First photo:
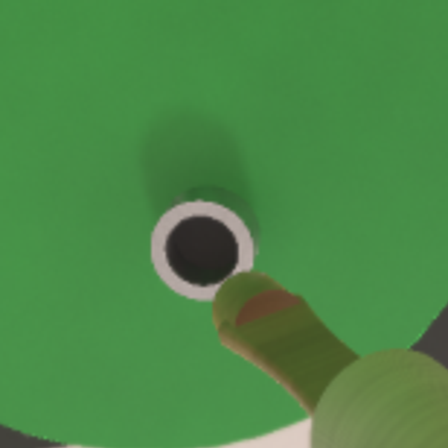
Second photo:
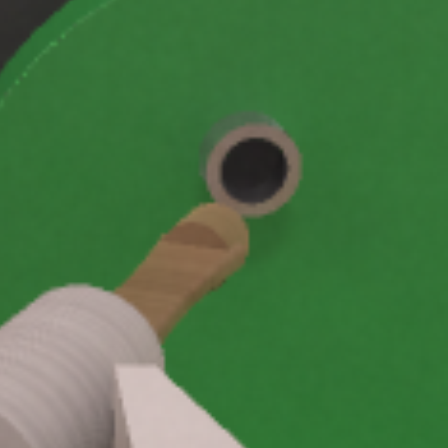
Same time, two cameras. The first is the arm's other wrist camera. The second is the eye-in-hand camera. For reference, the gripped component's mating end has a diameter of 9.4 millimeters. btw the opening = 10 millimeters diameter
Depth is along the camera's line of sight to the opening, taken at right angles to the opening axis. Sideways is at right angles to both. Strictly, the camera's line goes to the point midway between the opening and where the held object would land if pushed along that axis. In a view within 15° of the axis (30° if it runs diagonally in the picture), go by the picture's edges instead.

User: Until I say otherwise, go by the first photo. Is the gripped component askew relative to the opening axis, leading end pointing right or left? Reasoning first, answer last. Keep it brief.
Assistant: Leading end at (246, 305)
30 mm back along its center line: (337, 385)
If it were straight, that would be at (206, 412)
The difference has a component of 110.4 px right
At about 9.31 px/mm, that's 110.4 / 9.31 = 11.9 mm
Its tail end leans asin(11.9 / 30) = 23° that way, so its leading end points left
Answer: Left

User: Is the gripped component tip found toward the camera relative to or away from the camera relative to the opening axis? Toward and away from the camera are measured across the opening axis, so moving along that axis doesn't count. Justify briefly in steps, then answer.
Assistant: The first photo: leading end at (246, 305), opening at (202, 251)
The second photo: leading end at (216, 236), opening at (254, 171)
Let g be the gap along the axis, d the offset away from the first photo's camera, and s the offset to the right in the first photo
s ≈ 8.3 mm
In the first photo it looks 3.7 mm out along the axis: 0.38 g + 0.92 d - 0.04 s = 3.7
In the second photo it looks 4.5 mm out along the axis: 0.37 g - 0.32 d - 0.87 s = 4.5
Solving: g = 26.1 mm, d = -6.4 mm
Answer: Toward

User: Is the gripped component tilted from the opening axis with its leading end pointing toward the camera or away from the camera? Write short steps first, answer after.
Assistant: Leading end at (246, 305)
30 mm back along its center line: (337, 385)
If it were straight, that would be at (206, 412)
The difference has a component of 62.3 px toward the camera
At about 8.53 px/mm, that's 62.3 / 8.53 = 7.3 mm
Its tail end leans asin(7.3 / 30) = 14° that way, so its leading end points away from the camera
Answer: Away
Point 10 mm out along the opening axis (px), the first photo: (189, 276)
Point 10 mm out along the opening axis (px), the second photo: (268, 192)
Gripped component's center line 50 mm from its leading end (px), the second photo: (60, 388)
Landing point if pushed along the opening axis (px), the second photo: (185, 174)
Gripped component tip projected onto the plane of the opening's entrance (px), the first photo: (272, 236)

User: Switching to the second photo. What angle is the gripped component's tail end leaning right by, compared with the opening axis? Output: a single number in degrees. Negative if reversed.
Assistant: -22

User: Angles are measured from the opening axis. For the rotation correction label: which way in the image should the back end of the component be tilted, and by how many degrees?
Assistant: Right, 22°
